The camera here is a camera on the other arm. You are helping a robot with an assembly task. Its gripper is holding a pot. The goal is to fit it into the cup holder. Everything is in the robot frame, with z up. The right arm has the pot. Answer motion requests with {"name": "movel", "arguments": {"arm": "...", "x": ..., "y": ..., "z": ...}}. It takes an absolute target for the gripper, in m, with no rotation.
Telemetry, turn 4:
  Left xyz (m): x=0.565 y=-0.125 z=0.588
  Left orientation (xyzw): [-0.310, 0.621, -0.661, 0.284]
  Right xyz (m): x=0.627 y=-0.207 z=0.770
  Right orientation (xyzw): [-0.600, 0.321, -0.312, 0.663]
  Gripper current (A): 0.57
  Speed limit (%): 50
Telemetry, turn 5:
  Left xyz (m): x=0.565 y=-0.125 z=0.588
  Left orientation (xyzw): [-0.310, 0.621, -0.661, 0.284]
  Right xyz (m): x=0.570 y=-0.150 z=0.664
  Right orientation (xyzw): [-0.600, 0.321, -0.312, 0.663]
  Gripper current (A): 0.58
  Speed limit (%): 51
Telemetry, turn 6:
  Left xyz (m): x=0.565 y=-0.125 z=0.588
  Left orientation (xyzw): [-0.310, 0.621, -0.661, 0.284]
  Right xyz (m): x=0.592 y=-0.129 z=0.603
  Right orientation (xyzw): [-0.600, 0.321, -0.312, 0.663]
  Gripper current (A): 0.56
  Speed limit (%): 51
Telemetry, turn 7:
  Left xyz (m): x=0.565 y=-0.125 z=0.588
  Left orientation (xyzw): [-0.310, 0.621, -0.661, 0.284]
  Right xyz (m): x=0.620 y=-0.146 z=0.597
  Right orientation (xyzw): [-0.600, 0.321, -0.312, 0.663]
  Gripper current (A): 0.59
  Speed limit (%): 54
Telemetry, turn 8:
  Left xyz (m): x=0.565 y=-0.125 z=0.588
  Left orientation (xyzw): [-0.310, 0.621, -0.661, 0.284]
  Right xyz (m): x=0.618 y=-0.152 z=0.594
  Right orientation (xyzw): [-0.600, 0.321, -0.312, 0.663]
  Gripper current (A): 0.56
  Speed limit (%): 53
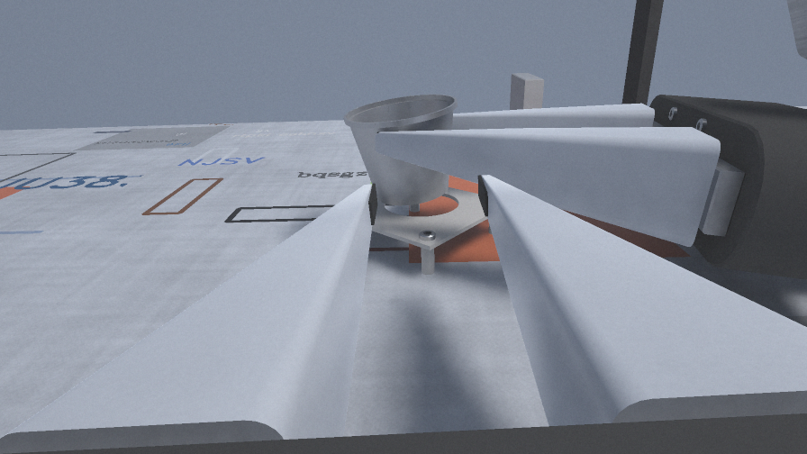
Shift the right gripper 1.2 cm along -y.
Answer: {"name": "movel", "arguments": {"arm": "right", "x": 0.618, "y": -0.164, "z": 0.594}}
